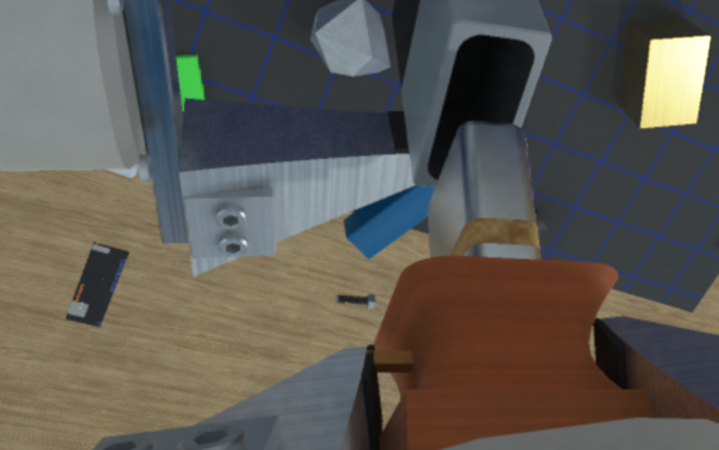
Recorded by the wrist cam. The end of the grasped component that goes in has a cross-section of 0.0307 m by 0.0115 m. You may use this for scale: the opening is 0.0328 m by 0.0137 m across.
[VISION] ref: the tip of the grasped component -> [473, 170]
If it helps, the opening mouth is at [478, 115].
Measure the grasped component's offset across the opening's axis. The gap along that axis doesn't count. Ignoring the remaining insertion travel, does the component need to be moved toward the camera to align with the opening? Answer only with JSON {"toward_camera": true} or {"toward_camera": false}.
{"toward_camera": true}
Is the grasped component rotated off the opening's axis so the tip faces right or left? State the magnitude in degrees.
6 deg right
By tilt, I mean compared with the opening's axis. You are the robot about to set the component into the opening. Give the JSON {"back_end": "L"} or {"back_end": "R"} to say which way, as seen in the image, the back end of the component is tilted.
{"back_end": "L"}
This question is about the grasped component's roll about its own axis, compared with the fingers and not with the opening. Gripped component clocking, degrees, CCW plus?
-13°
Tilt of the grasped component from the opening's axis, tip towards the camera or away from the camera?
towards
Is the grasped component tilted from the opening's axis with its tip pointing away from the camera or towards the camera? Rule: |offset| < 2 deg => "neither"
towards
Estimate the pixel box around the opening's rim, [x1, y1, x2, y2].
[428, 35, 533, 183]
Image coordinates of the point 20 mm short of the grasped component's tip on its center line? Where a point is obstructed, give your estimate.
[481, 272]
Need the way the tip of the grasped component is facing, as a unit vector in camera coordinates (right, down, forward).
[-0.08, -0.87, 0.48]
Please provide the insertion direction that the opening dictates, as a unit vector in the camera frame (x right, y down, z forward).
[-0.16, -0.71, 0.69]
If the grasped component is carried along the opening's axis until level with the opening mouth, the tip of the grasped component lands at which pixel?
[467, 143]
